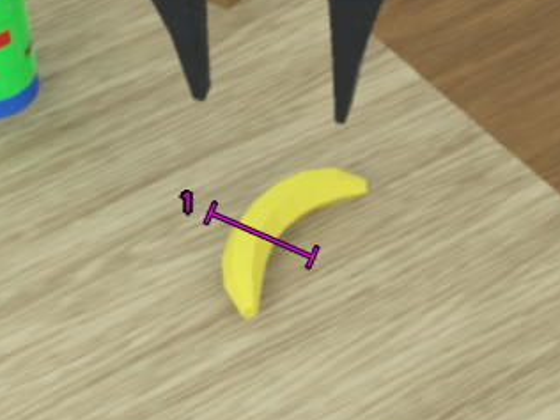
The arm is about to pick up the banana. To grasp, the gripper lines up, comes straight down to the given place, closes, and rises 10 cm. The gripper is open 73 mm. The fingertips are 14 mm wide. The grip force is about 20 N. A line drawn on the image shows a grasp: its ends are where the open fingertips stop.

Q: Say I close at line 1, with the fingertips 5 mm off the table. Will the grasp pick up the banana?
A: Yes
